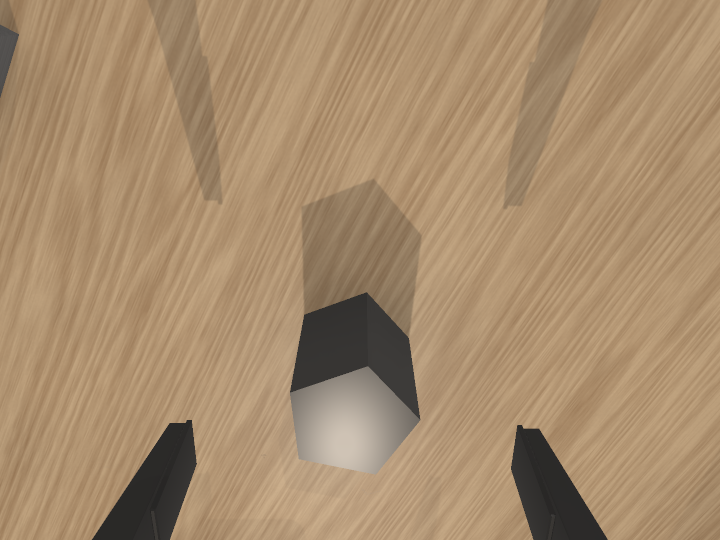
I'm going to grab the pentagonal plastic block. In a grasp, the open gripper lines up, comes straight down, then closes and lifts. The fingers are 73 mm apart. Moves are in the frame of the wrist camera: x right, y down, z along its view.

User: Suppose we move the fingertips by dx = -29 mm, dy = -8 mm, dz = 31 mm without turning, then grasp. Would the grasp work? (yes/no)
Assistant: no

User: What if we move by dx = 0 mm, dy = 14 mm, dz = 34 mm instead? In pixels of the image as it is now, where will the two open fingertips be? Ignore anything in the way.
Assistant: (226, 458) and (483, 462)

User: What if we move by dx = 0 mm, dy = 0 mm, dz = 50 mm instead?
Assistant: (237, 397) and (473, 400)

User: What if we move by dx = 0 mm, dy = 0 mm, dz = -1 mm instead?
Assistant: (193, 442) and (514, 447)

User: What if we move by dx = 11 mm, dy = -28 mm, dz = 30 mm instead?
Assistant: (263, 311) and (526, 316)

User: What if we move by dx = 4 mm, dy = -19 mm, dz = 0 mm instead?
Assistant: (211, 356) and (529, 362)

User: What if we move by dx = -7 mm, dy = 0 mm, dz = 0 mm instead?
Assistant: (164, 441) and (483, 446)
